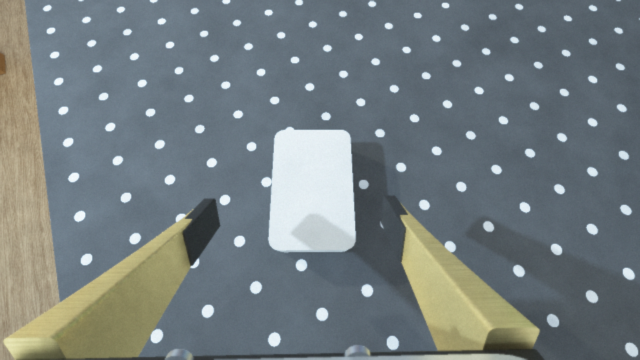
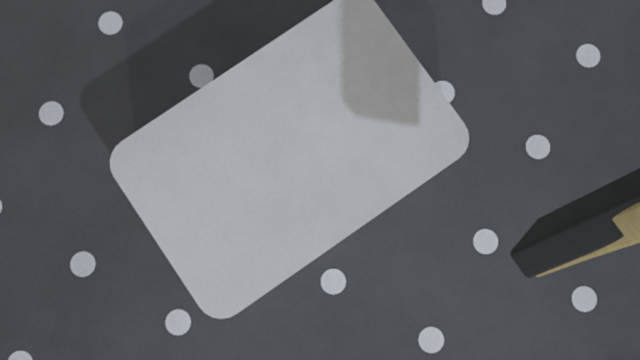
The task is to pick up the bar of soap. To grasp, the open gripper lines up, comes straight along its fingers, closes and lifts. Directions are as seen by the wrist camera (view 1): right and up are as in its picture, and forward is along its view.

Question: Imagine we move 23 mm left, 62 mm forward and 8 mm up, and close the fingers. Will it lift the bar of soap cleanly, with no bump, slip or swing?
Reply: No

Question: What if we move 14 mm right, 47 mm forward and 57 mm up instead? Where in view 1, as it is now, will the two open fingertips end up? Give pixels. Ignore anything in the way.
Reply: [263, 126] and [384, 124]

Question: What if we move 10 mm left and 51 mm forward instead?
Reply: [232, 203] and [352, 201]

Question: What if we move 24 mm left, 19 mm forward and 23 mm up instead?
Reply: [191, 171] and [335, 169]

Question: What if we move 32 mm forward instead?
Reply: [237, 206] and [370, 204]

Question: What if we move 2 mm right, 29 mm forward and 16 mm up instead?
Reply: [239, 182] and [374, 180]

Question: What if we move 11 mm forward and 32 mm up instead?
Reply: [225, 156] and [377, 153]

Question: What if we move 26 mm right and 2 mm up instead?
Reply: [265, 208] and [429, 205]
